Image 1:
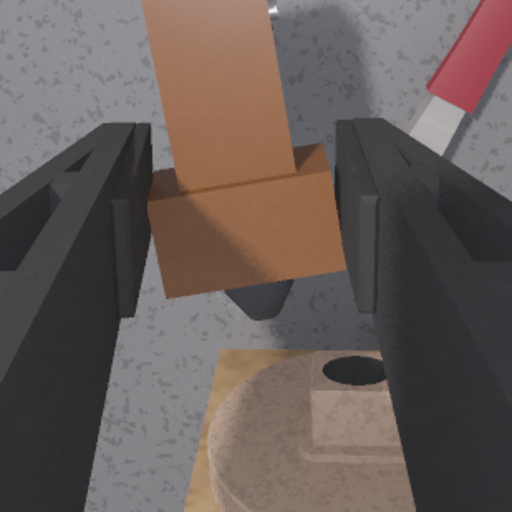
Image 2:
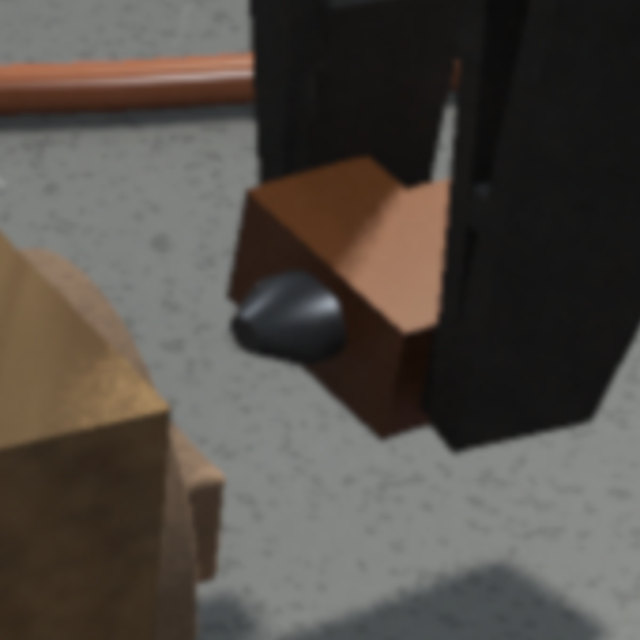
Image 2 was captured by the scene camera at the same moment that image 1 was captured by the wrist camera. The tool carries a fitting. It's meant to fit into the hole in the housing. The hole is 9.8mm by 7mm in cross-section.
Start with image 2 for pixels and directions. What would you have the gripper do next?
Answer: Tilt the fitting's tail end 3° down in the image and 6° towards the camera, pivoting on its leading end. Turn it 6° clockwise, as seen from its tail end. Move the fitting 11 mm down in the image and 7 mm towards the camera. Then slide it straight in.
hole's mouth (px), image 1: [357, 370]
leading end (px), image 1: [264, 314]
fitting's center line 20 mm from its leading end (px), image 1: [238, 173]
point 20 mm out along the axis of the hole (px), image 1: [354, 239]
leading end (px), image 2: [244, 334]
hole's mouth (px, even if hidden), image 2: [185, 489]
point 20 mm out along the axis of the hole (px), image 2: [394, 438]
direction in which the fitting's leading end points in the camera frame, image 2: [-0.84, 0.32, -0.44]
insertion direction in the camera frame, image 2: [-0.90, 0.27, -0.35]
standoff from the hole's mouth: 12 mm
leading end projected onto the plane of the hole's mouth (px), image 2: [120, 363]
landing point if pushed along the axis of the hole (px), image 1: [268, 392]

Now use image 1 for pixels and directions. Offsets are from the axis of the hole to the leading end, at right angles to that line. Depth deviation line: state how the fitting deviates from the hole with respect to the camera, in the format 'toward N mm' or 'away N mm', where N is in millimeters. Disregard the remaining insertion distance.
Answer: toward 5 mm
